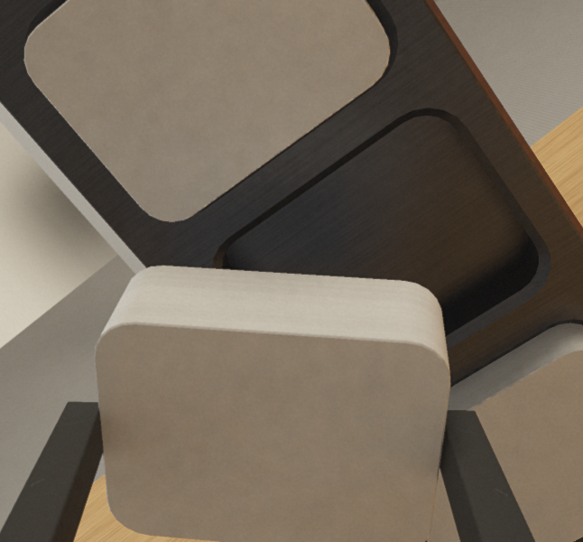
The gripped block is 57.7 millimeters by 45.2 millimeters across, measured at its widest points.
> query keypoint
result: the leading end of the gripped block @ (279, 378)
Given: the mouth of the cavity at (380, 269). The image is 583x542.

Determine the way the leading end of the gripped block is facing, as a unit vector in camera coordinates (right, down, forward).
[0.10, -0.45, 0.89]

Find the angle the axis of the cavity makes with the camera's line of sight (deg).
24°

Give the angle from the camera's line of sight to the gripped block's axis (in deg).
35°

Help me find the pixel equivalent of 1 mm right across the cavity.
4.7

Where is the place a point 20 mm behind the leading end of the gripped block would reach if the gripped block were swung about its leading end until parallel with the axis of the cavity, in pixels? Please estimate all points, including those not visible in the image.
(276, 440)

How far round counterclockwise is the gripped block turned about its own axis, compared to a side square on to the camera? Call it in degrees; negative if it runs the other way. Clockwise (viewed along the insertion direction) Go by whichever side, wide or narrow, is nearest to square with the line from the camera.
7

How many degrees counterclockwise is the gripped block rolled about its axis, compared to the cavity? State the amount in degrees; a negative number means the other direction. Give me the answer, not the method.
-38

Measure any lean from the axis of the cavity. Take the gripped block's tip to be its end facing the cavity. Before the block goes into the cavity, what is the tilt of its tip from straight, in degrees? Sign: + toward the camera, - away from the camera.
+3°

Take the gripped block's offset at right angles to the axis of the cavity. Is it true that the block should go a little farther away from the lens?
No

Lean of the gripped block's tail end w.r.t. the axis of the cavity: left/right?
Left

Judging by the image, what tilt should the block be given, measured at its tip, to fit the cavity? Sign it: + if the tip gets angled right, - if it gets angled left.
-4°
